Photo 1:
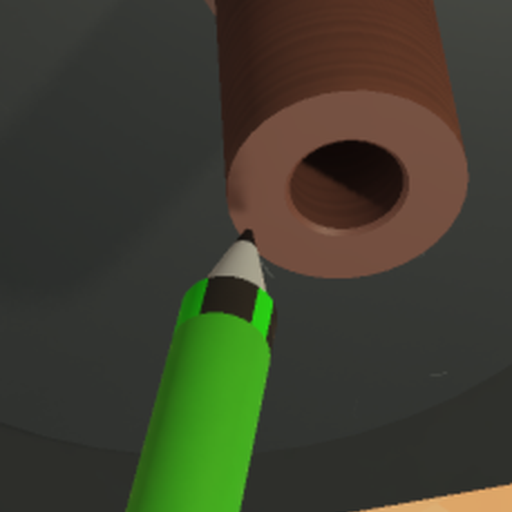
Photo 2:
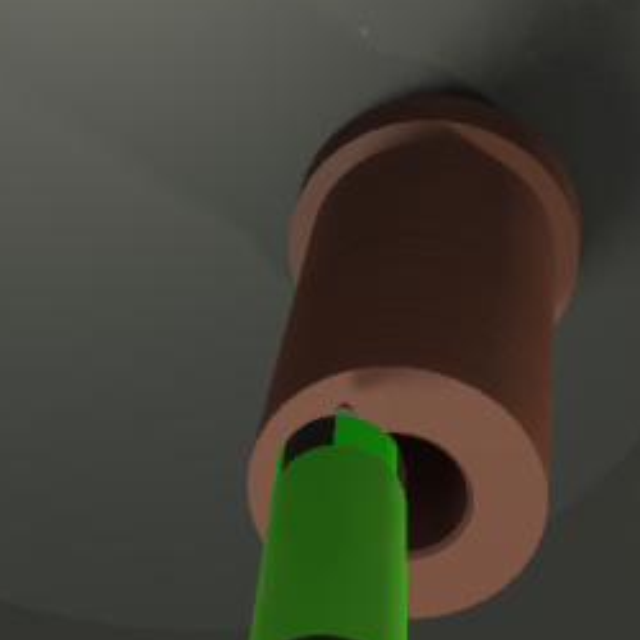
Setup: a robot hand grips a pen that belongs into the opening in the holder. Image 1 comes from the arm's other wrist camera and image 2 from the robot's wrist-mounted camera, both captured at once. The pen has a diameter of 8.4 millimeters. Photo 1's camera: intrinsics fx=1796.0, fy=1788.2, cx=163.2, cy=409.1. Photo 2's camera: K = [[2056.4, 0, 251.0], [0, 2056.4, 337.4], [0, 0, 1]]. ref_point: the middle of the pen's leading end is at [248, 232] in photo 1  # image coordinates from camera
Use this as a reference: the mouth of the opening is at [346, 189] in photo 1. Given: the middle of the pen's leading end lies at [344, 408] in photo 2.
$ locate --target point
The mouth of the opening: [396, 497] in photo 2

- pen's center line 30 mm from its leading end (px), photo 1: [197, 451]
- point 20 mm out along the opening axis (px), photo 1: [367, 341]
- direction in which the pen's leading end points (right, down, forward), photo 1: [0.17, -0.65, 0.74]
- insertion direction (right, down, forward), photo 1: [-0.01, -0.72, 0.69]
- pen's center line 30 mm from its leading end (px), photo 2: [331, 595]
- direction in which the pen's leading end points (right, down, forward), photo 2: [0.07, -0.32, 0.95]
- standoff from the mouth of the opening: 2.5 mm
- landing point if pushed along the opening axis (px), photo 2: [348, 390]
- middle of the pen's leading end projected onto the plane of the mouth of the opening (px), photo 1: [247, 214]
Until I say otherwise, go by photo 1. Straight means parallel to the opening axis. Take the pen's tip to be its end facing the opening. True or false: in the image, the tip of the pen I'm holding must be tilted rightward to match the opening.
False
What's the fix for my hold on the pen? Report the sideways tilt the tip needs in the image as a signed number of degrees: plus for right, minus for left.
-10°
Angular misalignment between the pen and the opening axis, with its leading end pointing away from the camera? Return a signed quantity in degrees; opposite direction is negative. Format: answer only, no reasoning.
7
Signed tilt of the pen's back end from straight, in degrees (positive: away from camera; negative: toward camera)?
-7°
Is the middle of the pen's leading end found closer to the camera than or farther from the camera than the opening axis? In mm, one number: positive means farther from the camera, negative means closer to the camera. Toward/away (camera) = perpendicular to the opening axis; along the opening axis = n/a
1.8
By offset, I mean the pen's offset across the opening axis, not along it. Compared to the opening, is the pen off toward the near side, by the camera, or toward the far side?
Toward the far side, 1.8 mm.
